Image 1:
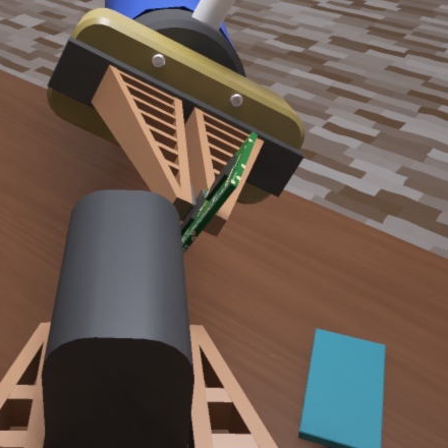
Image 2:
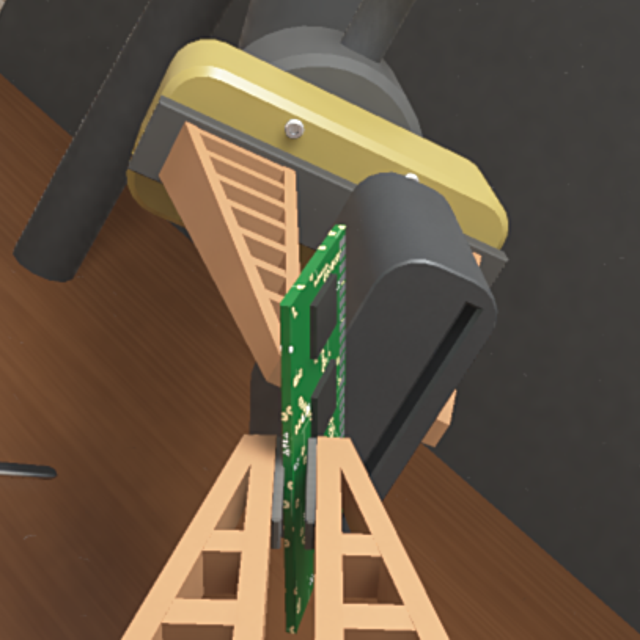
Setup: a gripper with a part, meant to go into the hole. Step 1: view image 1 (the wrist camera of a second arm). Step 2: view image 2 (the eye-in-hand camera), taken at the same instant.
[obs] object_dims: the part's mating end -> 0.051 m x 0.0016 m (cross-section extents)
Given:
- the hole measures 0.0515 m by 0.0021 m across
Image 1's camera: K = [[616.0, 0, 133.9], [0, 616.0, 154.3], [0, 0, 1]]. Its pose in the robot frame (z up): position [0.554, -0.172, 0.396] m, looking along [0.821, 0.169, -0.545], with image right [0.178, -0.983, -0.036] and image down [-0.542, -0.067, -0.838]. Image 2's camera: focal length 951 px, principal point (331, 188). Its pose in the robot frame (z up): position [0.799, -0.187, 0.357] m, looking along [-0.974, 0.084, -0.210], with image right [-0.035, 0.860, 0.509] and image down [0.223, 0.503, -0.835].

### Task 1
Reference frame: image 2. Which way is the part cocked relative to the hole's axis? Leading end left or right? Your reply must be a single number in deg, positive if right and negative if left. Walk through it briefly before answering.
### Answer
Leading end at (340, 371)
30 mm back along its center line: (288, 477)
If it were straight, that would be at (357, 495)
The difference has a component of 64.4 px left
At about 7.48 px/mm, that's 64.4 / 7.48 = 8.6 mm
Its tail end leans asin(8.6 / 30) = 17° that way, so its leading end points right
Answer: 17
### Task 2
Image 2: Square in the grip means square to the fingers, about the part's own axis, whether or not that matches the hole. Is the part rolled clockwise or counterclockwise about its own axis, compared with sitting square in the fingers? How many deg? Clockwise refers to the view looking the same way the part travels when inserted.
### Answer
3° counterclockwise
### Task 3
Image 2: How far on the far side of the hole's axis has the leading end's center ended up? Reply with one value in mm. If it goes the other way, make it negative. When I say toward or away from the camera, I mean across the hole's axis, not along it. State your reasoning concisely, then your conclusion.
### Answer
Image 2: leading end at (340, 371), hole at (397, 426)
Image 1: leading end at (170, 265), hole at (97, 304)
Let g be the gap along the axis, d the offset away from image 2's camera, and s the offset to the right in image 2
s ≈ -7.8 mm
In image 2 it looks -10.3 mm out along the axis: 0.6 g + 0.8 d + 0.03 s = -10.3
In image 1 it looks 9.7 mm out along the axis: 0.67 g - 0.62 d + 0.4 s = 9.7
Solving: g = 4.4 mm, d = -15.9 mm
Answer: -15.9
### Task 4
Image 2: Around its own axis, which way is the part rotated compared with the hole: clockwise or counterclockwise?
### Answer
Counterclockwise
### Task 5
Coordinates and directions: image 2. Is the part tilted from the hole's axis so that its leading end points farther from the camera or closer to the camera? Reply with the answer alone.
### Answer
Farther
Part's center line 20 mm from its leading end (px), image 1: (190, 223)
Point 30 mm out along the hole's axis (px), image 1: (105, 226)
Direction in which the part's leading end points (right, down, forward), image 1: [-0.31, 0.38, -0.87]
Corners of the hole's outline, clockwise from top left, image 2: (466, 306), (477, 311), (334, 534), (324, 531)
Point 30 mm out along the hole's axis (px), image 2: (424, 551)
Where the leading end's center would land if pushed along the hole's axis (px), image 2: (338, 357)
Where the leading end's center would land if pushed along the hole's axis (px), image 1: (170, 278)
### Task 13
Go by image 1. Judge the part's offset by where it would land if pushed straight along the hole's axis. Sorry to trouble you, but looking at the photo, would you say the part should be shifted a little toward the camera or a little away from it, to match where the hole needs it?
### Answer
away
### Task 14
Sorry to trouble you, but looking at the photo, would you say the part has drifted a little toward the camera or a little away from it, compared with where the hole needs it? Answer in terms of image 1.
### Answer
toward
